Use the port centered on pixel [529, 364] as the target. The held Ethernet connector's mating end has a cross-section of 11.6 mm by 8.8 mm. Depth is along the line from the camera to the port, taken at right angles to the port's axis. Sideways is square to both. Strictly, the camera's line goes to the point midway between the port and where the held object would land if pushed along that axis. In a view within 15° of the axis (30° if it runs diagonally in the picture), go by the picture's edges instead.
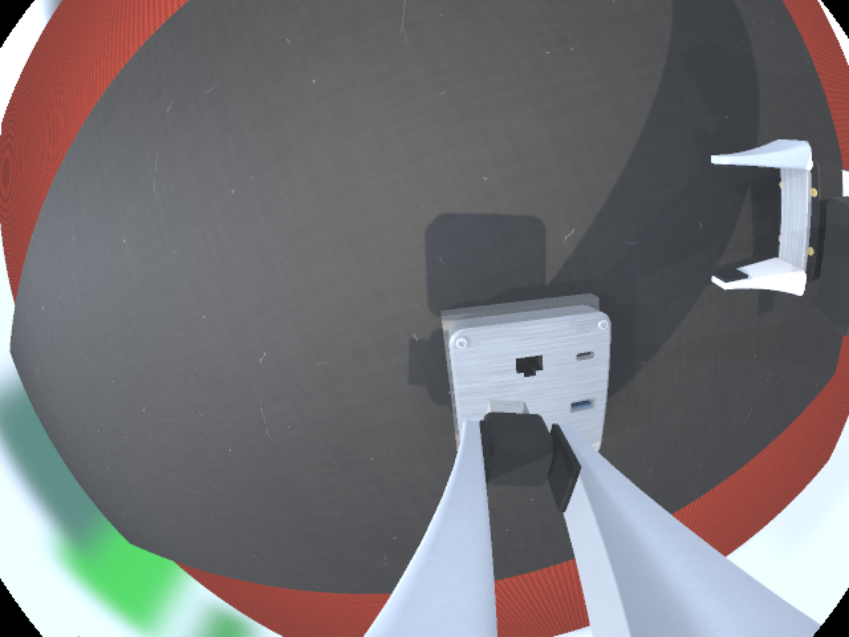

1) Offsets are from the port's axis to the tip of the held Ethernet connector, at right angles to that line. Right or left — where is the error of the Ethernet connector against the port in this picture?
Left
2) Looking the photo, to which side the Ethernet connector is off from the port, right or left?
Left
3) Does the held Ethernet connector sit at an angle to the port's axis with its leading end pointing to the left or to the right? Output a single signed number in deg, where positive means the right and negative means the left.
+1
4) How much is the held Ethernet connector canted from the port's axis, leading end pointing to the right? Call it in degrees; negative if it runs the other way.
+1
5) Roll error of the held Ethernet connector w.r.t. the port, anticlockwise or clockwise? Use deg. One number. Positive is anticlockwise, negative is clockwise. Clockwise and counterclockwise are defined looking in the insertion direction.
-11
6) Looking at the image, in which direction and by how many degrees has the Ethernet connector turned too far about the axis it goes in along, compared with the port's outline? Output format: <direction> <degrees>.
clockwise 11
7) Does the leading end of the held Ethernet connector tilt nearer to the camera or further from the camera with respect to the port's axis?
further
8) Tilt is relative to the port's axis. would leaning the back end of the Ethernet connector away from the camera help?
yes
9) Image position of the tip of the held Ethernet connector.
[505, 409]
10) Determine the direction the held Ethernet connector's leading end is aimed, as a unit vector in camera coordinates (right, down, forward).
[0.12, -0.14, 0.98]
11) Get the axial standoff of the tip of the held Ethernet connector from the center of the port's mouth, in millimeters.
37.1 mm
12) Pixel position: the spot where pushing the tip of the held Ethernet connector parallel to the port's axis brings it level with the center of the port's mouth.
[491, 367]
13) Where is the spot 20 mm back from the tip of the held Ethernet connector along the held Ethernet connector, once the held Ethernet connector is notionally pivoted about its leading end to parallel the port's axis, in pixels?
[516, 445]
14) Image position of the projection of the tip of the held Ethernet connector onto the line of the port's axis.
[555, 404]
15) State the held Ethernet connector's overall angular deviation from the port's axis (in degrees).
5°
